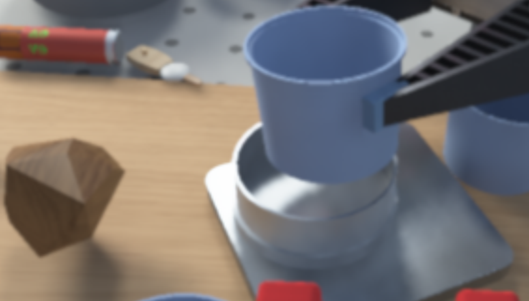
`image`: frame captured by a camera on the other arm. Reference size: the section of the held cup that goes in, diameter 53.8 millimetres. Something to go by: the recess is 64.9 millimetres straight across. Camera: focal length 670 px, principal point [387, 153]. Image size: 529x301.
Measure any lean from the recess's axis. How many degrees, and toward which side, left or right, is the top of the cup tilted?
5 degrees, left
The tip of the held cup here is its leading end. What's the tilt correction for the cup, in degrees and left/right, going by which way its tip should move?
5° left
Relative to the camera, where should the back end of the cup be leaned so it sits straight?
Toward the camera
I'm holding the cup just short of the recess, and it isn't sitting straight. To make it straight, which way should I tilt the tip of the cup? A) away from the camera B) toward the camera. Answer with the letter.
A
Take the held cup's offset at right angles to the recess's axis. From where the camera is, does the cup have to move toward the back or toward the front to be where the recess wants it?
front
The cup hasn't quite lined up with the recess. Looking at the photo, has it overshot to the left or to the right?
It has overshot to the right.
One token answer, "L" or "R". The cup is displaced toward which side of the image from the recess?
R
